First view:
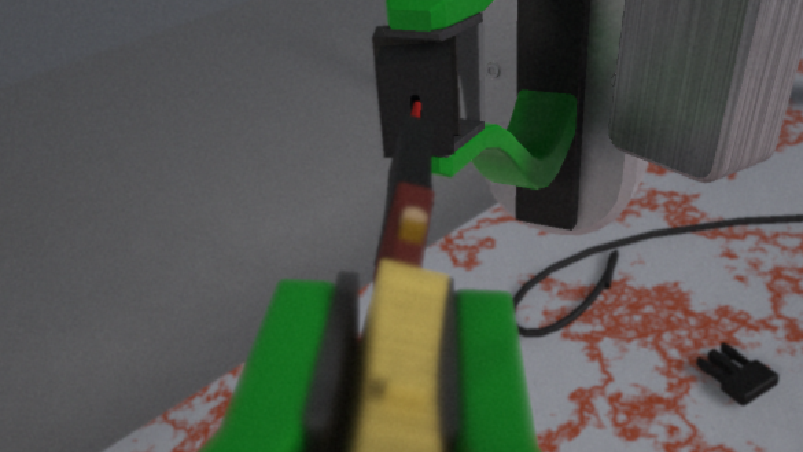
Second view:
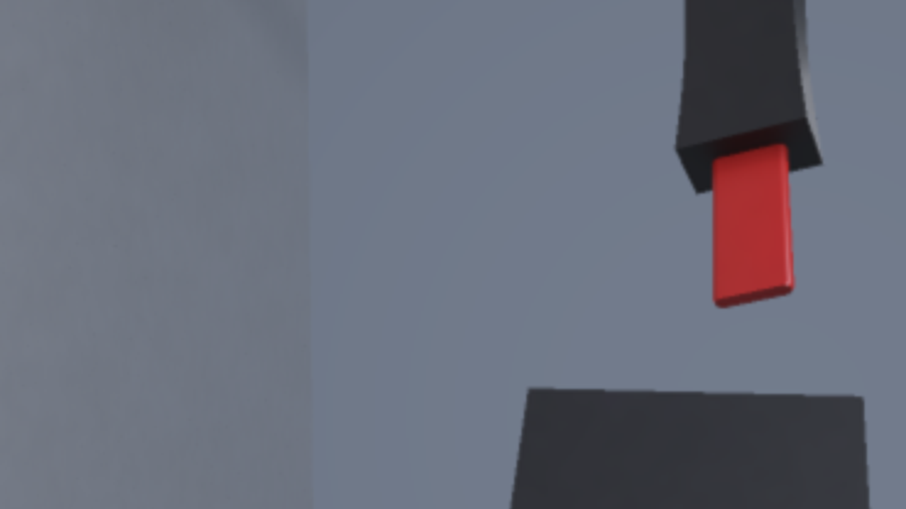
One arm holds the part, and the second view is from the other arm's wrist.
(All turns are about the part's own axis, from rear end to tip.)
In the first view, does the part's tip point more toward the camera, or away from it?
away
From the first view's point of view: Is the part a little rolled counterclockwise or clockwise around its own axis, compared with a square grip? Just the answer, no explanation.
clockwise
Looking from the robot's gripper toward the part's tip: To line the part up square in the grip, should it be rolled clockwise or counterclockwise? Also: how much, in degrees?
counterclockwise, 11.9°
